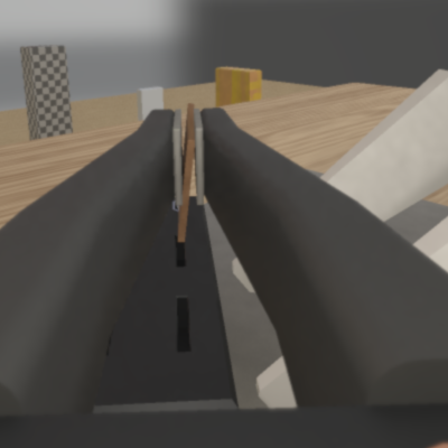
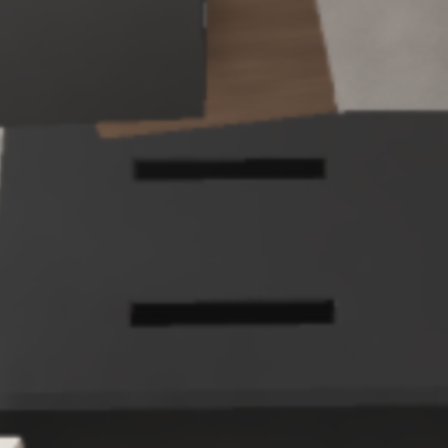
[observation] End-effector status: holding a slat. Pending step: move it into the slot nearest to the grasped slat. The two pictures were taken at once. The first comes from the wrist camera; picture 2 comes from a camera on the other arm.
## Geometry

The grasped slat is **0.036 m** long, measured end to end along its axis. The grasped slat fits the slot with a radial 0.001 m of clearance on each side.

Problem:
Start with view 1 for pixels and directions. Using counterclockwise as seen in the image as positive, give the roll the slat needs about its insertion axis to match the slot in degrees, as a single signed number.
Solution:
2

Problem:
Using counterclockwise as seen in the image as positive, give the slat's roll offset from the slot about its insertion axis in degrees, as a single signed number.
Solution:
-2

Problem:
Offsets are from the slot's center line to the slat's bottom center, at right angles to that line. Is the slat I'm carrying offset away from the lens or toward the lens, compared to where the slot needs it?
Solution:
It's offset toward the lens.

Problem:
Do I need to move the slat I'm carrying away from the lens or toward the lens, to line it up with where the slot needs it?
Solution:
I need to move it away from the lens.

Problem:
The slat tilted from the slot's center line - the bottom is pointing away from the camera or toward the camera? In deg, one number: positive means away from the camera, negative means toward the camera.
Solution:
11

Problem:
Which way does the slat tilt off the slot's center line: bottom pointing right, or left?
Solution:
Left

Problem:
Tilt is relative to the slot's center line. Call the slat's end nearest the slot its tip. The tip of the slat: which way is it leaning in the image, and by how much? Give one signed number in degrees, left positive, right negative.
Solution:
6°

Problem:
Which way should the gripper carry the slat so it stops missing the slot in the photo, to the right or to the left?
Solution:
It should carry it to the left.

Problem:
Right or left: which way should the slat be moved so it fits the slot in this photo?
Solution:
left

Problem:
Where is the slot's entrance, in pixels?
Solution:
(182,321)

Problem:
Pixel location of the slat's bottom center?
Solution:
(181,215)

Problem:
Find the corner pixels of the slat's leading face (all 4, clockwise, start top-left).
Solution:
(179,192), (185,192), (184,242), (177,242)

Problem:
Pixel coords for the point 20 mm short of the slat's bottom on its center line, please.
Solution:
(186,165)

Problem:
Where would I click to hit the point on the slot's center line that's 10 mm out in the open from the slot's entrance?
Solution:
(182,297)

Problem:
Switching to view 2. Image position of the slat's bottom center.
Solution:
(218,119)

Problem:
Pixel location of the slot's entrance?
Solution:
(233,311)

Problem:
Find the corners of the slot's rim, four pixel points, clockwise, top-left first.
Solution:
(131,301), (334,298), (336,321), (131,324)

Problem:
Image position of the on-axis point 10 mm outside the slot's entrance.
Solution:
(233,273)

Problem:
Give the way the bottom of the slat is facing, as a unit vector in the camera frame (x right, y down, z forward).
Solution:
[0.19, 0.40, 0.90]

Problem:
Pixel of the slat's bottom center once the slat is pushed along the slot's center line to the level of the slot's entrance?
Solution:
(221,315)

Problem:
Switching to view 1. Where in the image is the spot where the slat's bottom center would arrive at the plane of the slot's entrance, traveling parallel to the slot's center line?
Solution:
(184,324)

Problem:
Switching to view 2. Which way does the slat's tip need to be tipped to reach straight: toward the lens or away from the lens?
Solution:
Toward the lens, by 6°.

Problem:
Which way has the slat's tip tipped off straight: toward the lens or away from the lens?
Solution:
Away from the lens, by 6°.
